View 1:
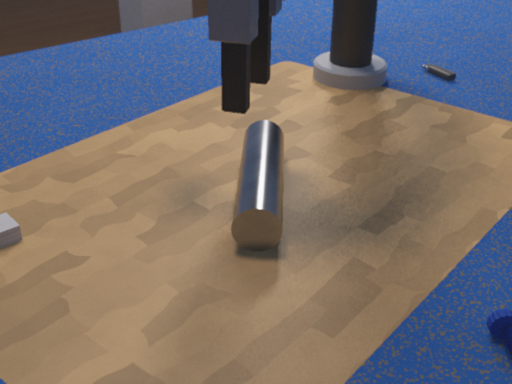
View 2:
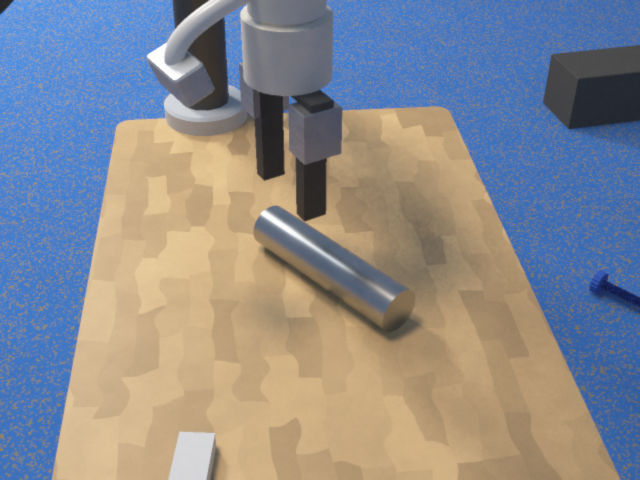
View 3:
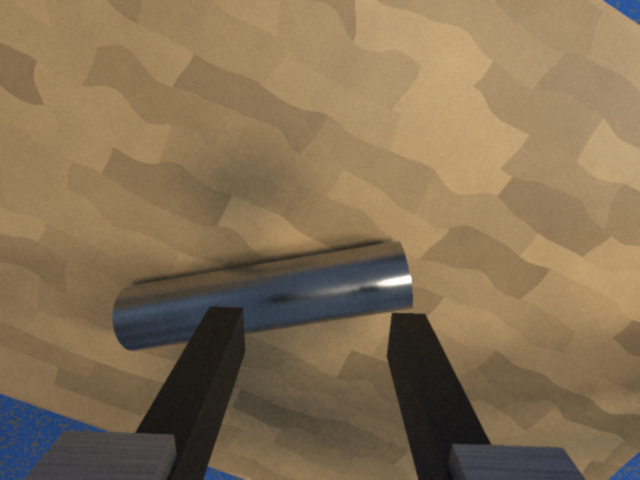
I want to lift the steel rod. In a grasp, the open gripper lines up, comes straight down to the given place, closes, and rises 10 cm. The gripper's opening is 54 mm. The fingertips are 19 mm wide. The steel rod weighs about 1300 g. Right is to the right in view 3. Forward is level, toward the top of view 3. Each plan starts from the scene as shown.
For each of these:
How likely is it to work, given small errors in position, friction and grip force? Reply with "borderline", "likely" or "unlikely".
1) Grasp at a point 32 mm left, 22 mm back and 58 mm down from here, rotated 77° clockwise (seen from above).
borderline
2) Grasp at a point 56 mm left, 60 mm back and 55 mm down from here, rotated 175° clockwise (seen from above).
unlikely
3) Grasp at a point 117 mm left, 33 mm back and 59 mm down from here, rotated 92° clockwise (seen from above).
unlikely
